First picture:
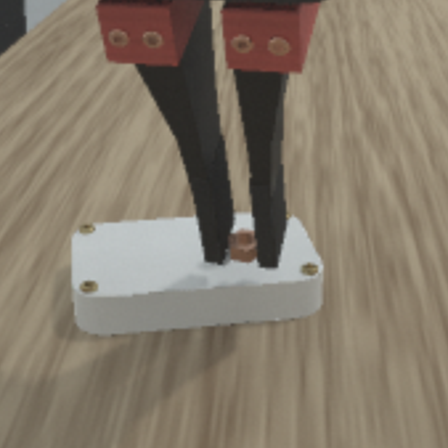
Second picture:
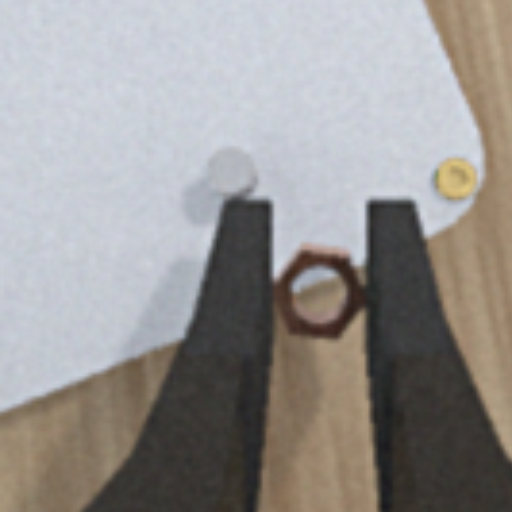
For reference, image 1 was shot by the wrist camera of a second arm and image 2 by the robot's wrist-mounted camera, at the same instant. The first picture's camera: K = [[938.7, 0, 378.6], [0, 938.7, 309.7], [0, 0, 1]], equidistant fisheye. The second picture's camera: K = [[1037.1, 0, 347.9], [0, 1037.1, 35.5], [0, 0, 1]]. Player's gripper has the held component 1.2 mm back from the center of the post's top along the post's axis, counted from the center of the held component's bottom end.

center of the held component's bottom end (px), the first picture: [245, 252]
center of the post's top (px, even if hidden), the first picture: [221, 234]
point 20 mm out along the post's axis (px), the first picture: [221, 175]
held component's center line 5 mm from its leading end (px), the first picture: [244, 239]
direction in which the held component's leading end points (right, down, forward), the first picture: [-0.05, 0.74, 0.67]
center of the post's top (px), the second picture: [230, 170]
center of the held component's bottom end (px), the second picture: [319, 285]
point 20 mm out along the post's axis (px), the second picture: [214, 149]
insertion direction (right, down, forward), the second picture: [-0.03, 0.24, 0.97]
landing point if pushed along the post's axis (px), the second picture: [319, 285]
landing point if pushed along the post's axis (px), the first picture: [245, 256]
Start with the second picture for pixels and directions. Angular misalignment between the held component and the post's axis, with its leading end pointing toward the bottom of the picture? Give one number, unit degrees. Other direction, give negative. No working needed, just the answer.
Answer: -12
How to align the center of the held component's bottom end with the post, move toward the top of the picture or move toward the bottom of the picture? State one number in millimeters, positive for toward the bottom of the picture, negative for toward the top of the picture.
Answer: -13.6
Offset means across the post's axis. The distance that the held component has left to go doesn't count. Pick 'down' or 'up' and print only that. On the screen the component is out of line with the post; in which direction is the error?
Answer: down
